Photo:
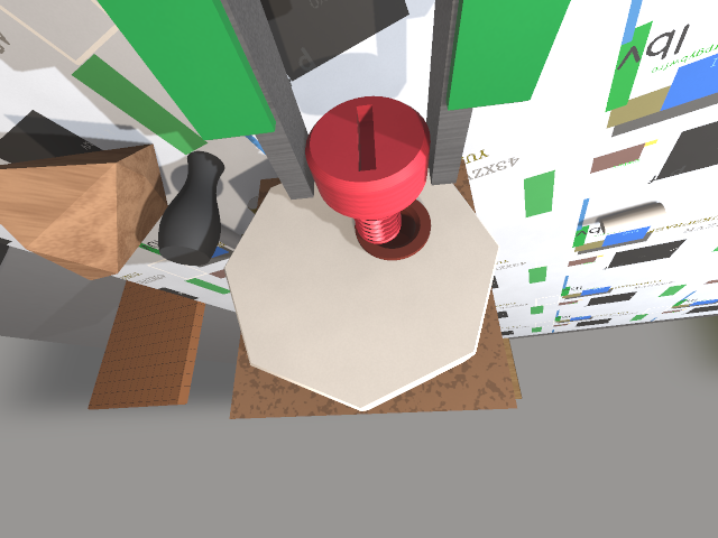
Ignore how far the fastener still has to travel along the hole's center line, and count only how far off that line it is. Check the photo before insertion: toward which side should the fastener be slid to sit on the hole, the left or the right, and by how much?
The right, 6.0 mm
